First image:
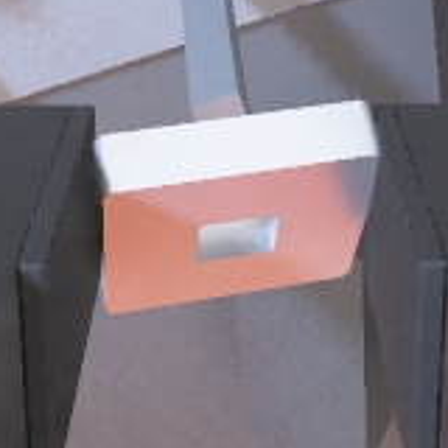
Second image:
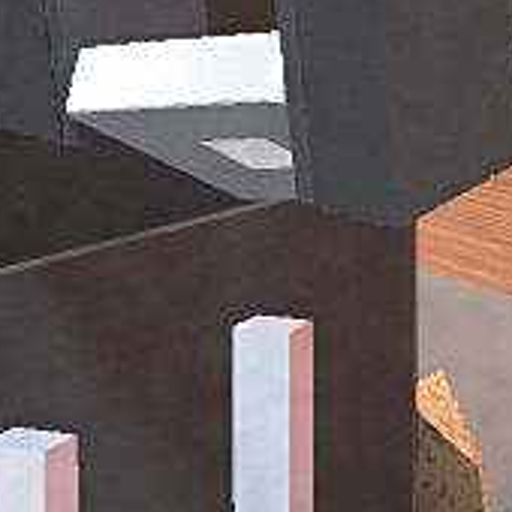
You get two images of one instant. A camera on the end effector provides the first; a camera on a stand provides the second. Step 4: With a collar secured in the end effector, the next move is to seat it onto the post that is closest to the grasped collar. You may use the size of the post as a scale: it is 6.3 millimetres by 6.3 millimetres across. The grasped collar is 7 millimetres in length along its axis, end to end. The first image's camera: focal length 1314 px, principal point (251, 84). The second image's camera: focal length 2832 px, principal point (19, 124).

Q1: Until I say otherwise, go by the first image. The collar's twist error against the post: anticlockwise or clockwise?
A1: The twist error is clockwise.
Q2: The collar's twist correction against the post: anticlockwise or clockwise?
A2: The twist correction is anticlockwise.
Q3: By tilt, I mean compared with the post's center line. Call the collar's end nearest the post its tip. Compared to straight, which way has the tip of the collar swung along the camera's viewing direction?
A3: Toward the camera
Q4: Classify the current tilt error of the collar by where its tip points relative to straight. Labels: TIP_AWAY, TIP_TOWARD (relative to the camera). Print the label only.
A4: TIP_TOWARD
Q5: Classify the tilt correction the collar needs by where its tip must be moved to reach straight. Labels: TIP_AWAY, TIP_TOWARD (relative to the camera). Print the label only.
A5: TIP_AWAY
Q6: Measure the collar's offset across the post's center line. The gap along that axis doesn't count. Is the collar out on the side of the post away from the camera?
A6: No
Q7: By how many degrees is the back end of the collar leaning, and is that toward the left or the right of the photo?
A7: 5°, toward the right.
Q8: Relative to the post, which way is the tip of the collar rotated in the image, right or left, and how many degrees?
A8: Left, 5 degrees
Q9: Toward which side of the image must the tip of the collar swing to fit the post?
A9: Right
